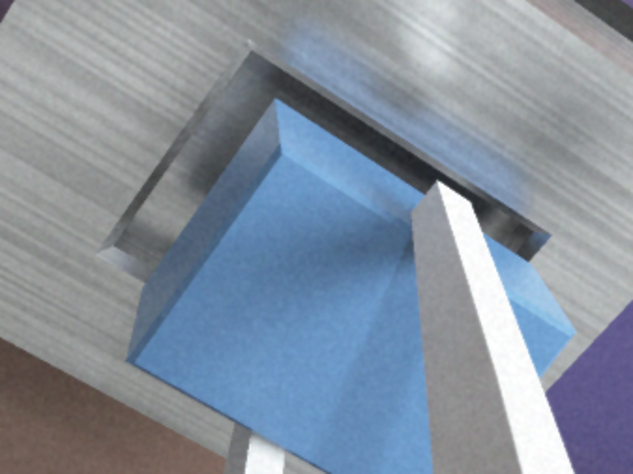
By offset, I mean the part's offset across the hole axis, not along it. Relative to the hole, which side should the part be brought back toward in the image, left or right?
Left

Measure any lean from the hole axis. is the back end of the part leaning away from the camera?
no

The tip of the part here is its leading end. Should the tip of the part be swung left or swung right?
It should be swung right.

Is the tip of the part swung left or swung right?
It's swung left.

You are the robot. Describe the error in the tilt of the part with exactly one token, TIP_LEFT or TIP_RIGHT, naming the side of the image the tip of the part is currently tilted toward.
TIP_LEFT

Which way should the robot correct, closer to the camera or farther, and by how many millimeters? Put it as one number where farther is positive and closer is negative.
-2 mm
